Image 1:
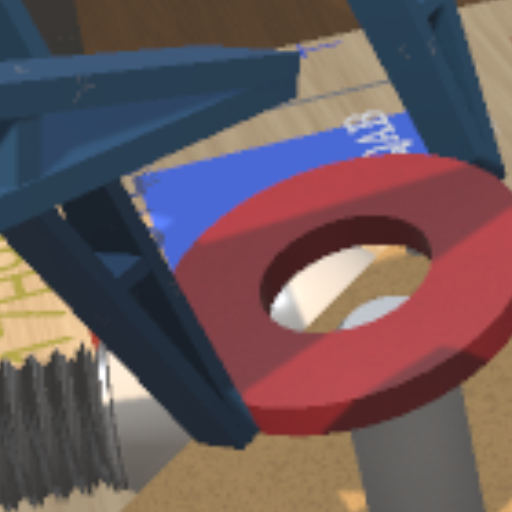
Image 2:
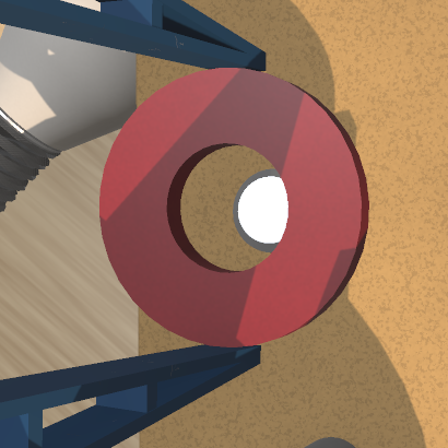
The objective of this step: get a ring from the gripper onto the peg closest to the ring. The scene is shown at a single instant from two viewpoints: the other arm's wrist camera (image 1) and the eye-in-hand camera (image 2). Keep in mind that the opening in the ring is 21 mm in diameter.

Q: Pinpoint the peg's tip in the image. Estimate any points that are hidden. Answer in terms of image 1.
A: (388, 324)
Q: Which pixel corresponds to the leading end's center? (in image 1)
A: (355, 301)
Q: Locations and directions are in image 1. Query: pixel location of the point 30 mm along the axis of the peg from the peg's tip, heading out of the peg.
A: (345, 119)
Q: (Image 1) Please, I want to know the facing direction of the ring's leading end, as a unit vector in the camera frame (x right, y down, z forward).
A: [0.14, 0.83, 0.54]
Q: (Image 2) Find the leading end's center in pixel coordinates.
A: (238, 208)
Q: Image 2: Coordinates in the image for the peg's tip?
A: (269, 209)
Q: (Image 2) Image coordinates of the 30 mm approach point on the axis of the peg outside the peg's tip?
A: (193, 191)
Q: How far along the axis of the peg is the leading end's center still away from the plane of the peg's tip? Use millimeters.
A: 2.0 mm
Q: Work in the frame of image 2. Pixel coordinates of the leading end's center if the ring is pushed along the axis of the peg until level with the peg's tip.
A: (243, 209)
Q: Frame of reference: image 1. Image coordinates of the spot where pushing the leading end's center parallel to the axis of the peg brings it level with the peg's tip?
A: (358, 314)
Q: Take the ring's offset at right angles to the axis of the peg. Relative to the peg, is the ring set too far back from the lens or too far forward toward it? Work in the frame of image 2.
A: Too far back from the lens, 4.6 mm.
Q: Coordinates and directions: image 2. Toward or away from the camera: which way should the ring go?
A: Toward the camera
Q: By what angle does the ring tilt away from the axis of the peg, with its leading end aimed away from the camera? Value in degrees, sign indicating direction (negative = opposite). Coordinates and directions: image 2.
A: -1
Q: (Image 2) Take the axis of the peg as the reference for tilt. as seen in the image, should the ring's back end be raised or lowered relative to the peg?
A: it should be raised.
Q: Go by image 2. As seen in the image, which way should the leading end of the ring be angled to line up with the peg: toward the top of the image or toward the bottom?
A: bottom
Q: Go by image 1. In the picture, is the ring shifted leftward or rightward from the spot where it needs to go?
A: It's shifted leftward.
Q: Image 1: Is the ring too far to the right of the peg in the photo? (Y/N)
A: N
